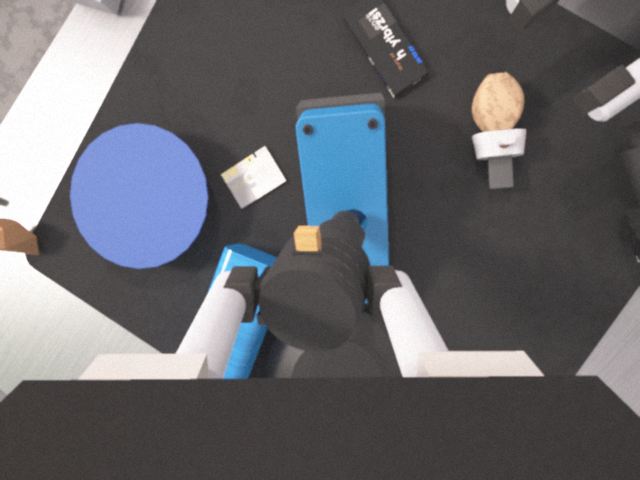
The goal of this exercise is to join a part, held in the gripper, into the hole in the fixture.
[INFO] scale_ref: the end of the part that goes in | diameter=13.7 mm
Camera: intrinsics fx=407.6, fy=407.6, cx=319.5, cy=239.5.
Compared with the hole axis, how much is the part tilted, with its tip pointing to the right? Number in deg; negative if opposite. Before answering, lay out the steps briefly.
Tip at (345, 223)
50 mm back along its center line: (321, 278)
If it were straight, that would be at (343, 280)
The difference has a component of 22.9 px to the left
At about 2.66 px/mm, that's 22.9 / 2.66 = 8.6 mm
Its rear end leans asin(8.6 / 50) = 10° that way, so its tip points to the right
Answer: 10
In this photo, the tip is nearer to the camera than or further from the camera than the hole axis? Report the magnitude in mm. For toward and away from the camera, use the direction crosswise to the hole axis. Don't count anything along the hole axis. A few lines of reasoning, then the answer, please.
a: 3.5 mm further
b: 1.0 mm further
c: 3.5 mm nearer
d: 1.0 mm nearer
Tip at (345, 223), hole at (353, 222)
Gap along the axis ≈ 7.6 mm
Pushed straight in, it lands at (345, 216)
Its miss has a component of 6.3 px nearer to the camera
Scale that way ≈ 1.82 px/mm
Offset = 6.3 / 1.82 = 3.5 mm
Answer: c
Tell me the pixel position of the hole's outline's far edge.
(352, 235)
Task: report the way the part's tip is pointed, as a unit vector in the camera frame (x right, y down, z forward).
[0.24, -0.45, 0.86]
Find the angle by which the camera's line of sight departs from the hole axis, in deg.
25
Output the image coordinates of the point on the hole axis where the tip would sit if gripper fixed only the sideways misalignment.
(353, 229)
